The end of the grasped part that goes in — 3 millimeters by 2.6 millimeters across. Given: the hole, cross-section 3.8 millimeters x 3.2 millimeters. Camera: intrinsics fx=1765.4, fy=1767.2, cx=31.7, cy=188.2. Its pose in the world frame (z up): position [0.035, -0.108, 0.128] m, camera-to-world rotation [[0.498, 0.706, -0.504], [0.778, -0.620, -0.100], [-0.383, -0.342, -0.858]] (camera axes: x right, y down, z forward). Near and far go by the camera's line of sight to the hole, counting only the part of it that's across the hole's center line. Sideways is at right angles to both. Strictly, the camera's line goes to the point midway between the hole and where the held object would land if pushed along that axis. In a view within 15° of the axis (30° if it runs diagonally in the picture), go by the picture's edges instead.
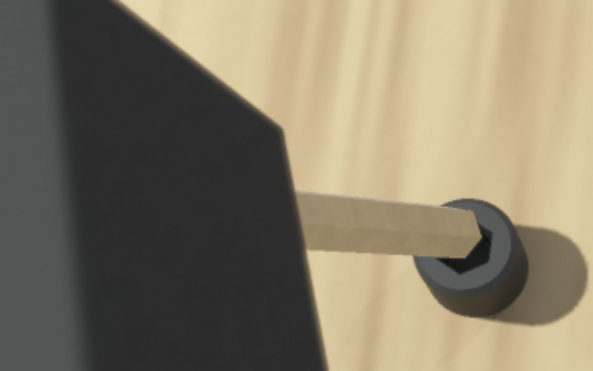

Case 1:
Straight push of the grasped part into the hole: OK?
No. Tilt the grasped part's tail end 19° right and 8° to the far side, pivoting on its tip. Turn it 22° clockwise, as seen from its tail end. Shift the grasped part 2.6 mm to the far side. Then slide it straight in.
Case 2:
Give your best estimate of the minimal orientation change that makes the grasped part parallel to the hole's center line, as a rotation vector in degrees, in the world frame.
[-21, -4, 0]
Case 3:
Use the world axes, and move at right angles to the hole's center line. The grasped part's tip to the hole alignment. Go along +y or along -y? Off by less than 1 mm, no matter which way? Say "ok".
ok
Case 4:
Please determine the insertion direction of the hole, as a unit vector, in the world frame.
[0.00, 0.00, -1.00]
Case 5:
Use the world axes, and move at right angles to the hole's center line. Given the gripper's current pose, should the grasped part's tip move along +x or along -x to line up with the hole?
-x
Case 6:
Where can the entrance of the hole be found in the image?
(463, 245)
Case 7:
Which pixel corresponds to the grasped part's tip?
(457, 232)
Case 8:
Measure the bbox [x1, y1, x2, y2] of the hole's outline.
[435, 217, 492, 273]
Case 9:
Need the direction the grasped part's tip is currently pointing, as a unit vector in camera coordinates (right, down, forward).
[0.60, 0.05, 0.80]
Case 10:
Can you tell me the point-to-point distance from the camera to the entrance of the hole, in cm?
11.0 cm
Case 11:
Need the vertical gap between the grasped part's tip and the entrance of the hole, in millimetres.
9.0 mm
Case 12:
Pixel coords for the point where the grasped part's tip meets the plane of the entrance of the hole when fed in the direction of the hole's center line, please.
(483, 280)
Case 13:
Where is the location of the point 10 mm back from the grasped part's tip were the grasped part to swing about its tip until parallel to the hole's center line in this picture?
(422, 169)
